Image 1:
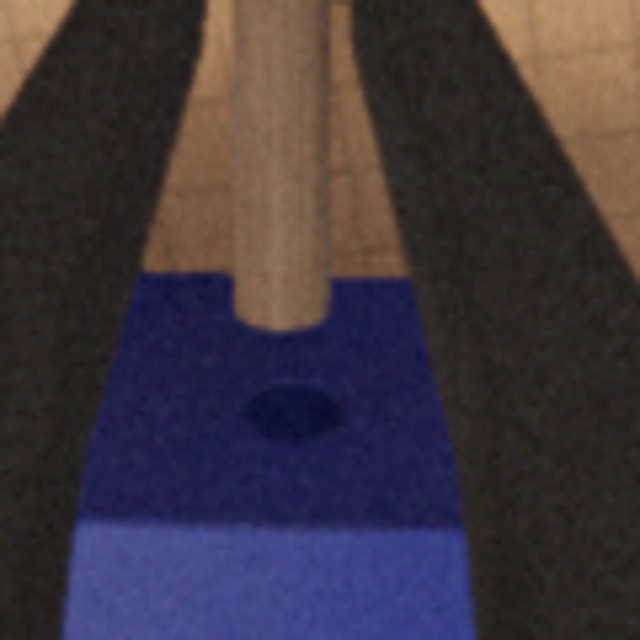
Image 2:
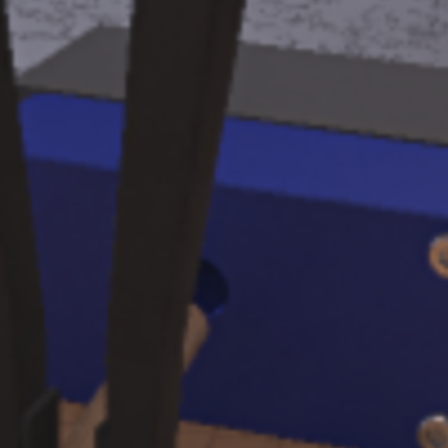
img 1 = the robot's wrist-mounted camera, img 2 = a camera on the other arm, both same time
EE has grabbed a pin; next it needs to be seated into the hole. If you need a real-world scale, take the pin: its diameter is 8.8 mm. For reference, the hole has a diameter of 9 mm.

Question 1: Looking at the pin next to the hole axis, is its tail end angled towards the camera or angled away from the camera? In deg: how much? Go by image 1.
away, 10 deg
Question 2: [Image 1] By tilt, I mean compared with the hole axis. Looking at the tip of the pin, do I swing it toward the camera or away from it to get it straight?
Away
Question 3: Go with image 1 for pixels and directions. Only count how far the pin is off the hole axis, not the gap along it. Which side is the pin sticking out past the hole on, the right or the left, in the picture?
left
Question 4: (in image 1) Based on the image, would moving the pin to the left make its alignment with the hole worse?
Yes
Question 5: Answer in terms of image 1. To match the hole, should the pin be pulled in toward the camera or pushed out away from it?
Pulled in
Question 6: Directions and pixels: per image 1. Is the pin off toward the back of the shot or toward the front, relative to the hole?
Toward the back
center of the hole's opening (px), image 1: (294, 409)
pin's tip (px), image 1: (282, 308)
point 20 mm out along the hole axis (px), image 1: (298, 240)
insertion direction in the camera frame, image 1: [-0.03, 0.90, 0.43]
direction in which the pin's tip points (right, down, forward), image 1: [0.00, 0.97, 0.26]
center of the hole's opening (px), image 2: (197, 287)
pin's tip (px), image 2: (178, 323)
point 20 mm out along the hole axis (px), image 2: (148, 337)
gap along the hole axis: 11.4 mm
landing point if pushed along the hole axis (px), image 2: (206, 295)
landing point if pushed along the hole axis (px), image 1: (280, 401)
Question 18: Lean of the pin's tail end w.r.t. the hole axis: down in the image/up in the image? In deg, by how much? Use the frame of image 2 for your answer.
down, 10 deg
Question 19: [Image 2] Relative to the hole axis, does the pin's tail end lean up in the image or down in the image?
down
